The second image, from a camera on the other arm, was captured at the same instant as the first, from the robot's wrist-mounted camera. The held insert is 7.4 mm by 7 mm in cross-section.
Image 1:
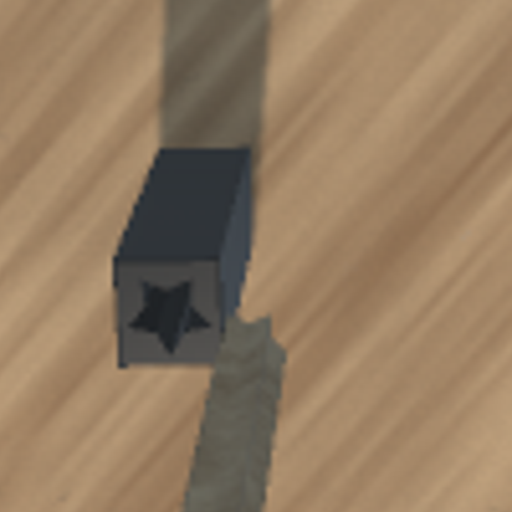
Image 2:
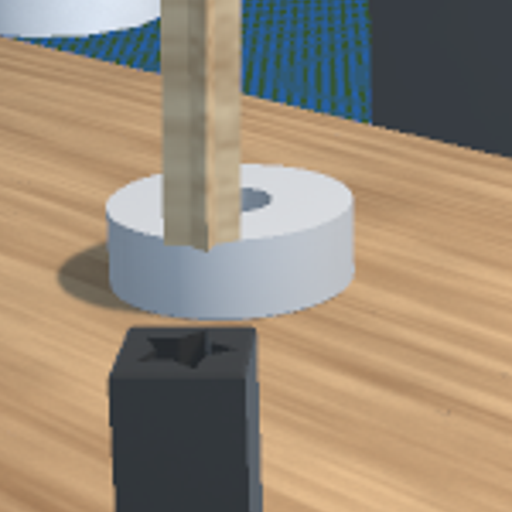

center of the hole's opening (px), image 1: (168, 313)
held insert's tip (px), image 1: (251, 342)
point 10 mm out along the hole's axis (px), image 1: (157, 347)
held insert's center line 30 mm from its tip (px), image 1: (226, 473)
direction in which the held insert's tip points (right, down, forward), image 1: [0.09, -0.17, 0.98]
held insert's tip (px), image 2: (199, 239)
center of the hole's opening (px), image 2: (184, 349)
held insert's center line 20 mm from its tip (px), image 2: (198, 34)
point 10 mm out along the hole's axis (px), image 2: (179, 245)
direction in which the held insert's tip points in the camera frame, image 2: [-0.01, 0.97, 0.26]
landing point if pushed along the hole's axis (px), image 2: (202, 310)
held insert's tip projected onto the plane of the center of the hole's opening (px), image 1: (256, 317)

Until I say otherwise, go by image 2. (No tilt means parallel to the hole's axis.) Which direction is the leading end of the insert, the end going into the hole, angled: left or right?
left

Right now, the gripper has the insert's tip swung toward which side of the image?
Left

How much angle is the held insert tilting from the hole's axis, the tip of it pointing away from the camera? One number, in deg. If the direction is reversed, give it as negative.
0

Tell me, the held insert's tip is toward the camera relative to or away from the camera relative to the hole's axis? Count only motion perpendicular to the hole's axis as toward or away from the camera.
away

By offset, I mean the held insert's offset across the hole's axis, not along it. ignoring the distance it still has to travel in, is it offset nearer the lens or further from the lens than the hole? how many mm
further from the lens, 9.3 mm

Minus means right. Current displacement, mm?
-1.9 mm

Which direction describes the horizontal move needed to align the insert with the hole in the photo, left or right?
Left

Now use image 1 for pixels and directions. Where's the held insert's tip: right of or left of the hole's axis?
right

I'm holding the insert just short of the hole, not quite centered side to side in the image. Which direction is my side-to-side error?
Rightward.

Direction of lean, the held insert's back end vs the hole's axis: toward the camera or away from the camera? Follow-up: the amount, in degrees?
away, 2°

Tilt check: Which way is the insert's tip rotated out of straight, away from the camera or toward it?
The tip is rotated 2° toward the camera.
